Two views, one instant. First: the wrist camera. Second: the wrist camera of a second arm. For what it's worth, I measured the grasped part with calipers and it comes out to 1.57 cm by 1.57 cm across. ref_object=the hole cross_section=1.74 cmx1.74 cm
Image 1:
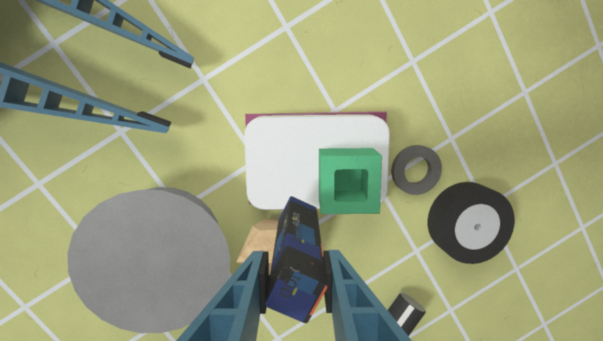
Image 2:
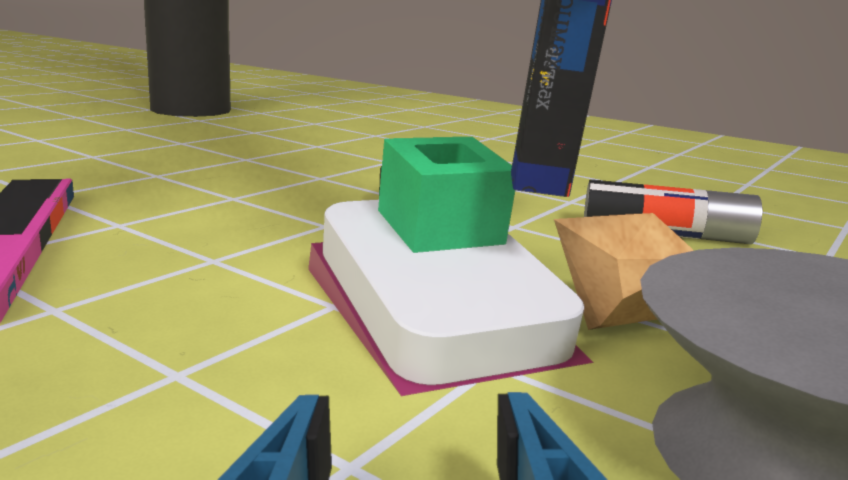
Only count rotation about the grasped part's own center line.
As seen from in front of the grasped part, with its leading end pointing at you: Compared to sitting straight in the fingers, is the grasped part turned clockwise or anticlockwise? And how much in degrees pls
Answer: Anticlockwise, 26 degrees
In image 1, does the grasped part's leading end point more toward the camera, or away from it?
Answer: Away
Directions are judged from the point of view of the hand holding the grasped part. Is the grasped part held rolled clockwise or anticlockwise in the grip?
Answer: Clockwise
